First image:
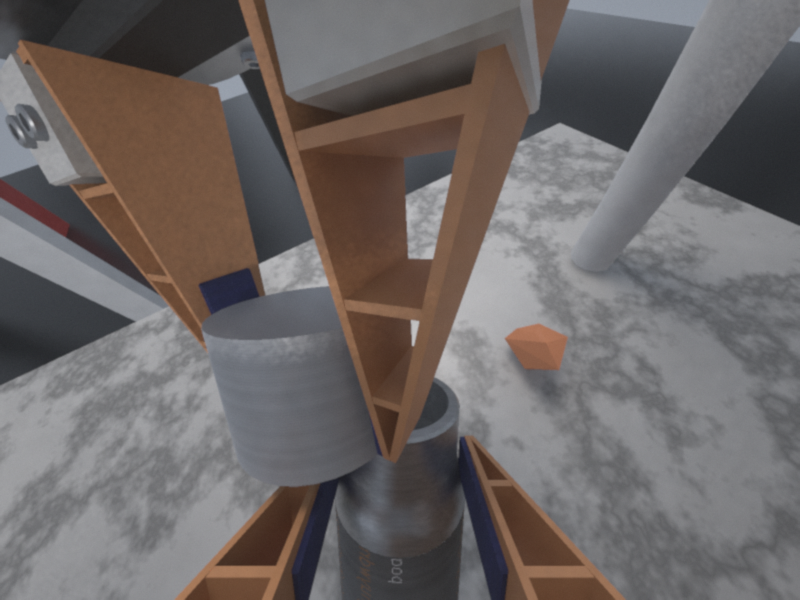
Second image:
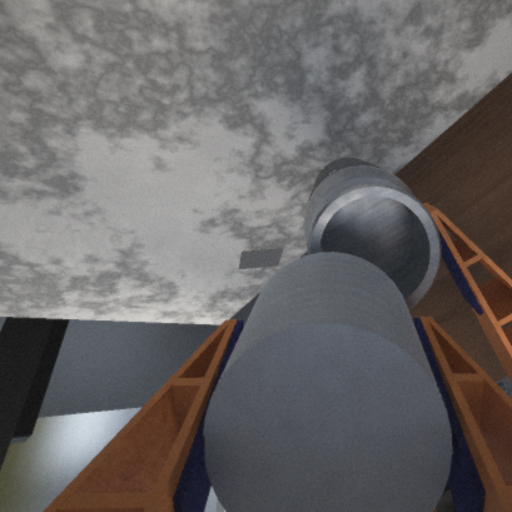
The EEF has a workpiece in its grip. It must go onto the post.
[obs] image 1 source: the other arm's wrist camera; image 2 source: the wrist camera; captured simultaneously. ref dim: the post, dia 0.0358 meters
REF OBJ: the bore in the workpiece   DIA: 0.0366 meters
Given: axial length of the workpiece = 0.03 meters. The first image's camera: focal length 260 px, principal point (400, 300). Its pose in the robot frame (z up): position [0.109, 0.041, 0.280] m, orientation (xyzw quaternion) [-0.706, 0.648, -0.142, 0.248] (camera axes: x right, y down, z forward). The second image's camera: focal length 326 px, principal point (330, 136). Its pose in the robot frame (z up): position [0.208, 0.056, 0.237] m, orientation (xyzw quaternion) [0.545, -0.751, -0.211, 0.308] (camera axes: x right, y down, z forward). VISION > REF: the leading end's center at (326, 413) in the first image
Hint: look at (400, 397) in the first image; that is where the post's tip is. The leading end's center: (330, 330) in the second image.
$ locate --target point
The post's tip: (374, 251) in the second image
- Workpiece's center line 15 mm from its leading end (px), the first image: (318, 361)
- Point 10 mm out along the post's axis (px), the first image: (400, 367)
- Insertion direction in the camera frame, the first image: [0.00, 0.98, 0.22]
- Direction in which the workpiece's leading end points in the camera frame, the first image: [0.06, 0.96, 0.26]
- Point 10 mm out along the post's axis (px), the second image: (381, 265)
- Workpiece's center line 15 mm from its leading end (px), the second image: (329, 375)
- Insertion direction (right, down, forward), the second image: [-0.01, 0.03, 1.00]
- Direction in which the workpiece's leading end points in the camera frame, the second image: [0.02, -0.04, 1.00]
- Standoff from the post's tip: 3 mm
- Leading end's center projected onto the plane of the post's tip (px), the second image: (330, 324)
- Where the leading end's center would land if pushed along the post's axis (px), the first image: (326, 421)

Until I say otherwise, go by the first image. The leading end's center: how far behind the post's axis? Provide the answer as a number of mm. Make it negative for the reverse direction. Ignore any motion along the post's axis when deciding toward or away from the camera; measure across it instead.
-8

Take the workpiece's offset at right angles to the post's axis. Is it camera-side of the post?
Yes.

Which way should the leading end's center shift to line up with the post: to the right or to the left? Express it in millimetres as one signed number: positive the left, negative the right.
-21

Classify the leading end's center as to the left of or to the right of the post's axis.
Left

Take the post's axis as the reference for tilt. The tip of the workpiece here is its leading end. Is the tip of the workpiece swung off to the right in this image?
Yes.

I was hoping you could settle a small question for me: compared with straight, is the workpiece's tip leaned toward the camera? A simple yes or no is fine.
No

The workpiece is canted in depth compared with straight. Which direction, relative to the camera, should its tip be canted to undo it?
Toward the camera
